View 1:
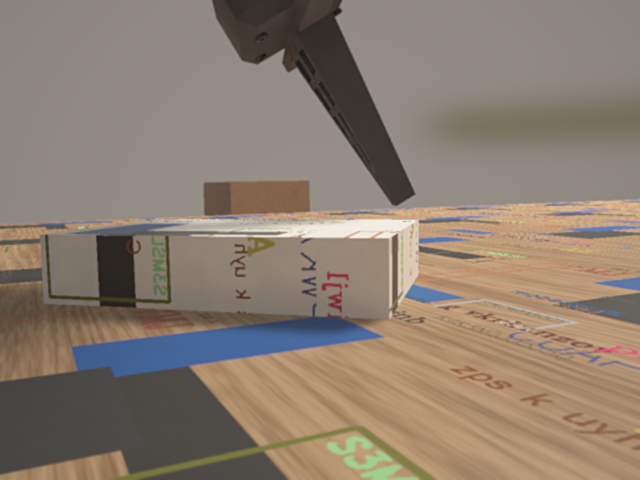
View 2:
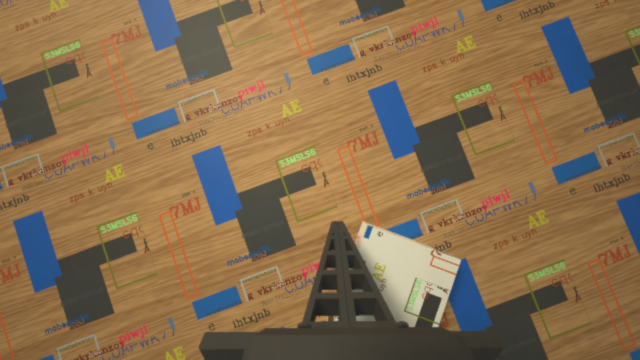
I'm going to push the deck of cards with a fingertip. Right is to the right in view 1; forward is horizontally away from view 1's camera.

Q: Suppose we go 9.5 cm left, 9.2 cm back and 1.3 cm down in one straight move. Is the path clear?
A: No
